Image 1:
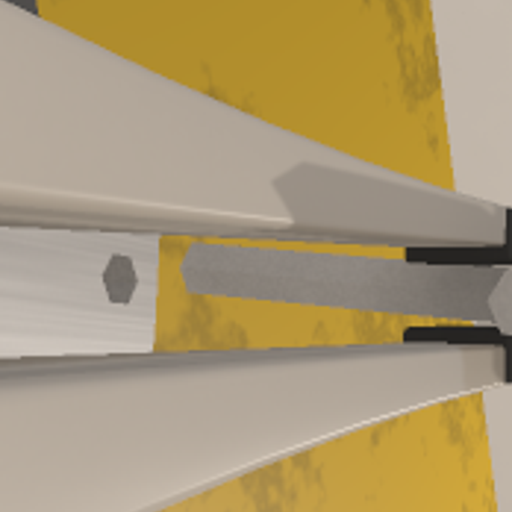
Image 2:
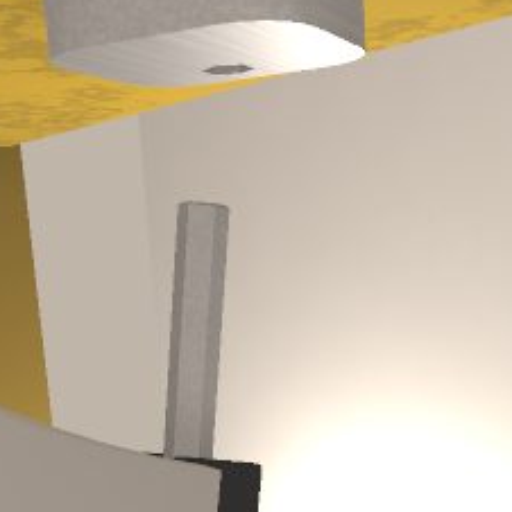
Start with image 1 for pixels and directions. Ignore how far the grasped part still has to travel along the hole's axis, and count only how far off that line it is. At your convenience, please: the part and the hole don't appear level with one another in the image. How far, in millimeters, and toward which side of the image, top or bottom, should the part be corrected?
Toward the bottom, 1.6 mm
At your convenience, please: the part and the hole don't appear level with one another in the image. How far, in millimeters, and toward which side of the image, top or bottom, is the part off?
Toward the top, 1.6 mm
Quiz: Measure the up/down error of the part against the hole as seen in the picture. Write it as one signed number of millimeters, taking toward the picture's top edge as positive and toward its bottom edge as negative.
+1.6 mm
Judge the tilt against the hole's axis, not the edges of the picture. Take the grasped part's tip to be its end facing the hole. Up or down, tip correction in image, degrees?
Down 6°
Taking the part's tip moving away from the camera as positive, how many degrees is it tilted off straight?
6°
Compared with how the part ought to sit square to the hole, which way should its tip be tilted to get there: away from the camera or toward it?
Toward it
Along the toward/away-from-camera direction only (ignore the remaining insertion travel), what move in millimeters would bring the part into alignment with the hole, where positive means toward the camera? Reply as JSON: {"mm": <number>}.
{"mm": -12.2}
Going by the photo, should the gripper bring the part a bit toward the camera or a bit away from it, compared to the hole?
A bit away from the camera, 12.2 mm.
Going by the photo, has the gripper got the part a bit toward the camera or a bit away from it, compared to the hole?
A bit toward the camera, 12.2 mm.
